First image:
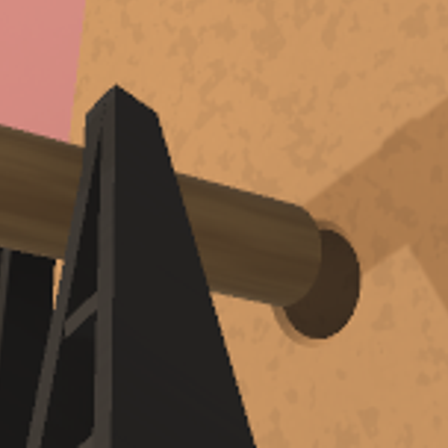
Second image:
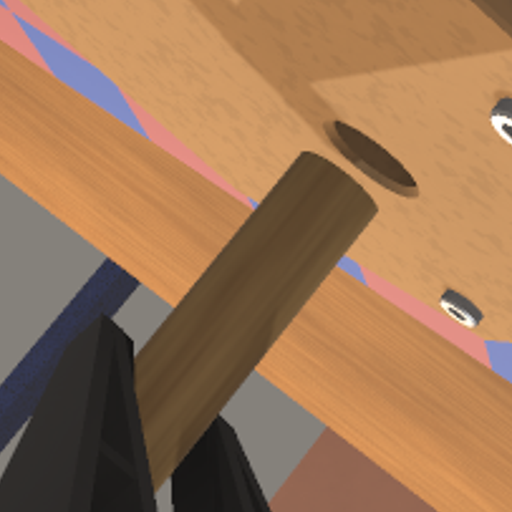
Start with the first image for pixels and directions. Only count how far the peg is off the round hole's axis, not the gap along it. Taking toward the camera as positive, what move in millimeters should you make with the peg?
2 mm
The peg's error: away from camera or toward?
Away from the camera.
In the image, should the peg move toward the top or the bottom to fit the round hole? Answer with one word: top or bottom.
bottom
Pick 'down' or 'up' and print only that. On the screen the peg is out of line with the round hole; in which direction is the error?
up
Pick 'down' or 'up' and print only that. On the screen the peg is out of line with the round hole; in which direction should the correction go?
down
